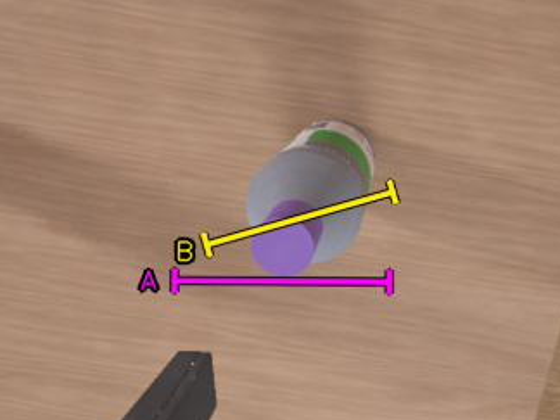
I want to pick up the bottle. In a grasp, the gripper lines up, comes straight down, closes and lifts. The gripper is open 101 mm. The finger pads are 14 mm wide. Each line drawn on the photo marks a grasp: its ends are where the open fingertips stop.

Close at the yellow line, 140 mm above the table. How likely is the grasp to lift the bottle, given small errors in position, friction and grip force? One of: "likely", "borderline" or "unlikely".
likely
